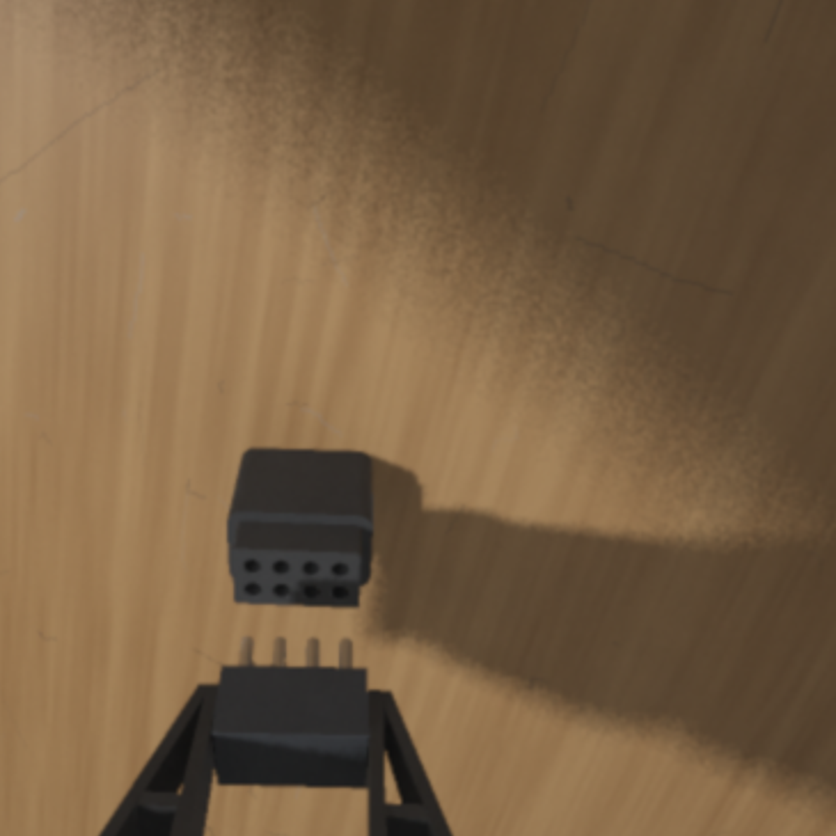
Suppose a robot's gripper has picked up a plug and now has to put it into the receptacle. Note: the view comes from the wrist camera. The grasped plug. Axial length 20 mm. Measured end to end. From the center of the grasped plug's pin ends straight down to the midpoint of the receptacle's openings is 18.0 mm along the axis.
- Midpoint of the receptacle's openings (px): (296, 580)
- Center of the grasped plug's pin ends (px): (296, 653)
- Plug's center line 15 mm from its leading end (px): (292, 731)
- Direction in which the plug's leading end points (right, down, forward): [0.04, -0.53, 0.84]
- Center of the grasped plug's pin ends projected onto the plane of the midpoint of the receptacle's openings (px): (303, 580)
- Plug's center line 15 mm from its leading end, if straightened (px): (289, 727)

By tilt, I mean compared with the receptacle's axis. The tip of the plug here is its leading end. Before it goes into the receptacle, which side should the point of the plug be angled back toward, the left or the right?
It should be angled back toward the right.

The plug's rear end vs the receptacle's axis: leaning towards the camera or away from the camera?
Away
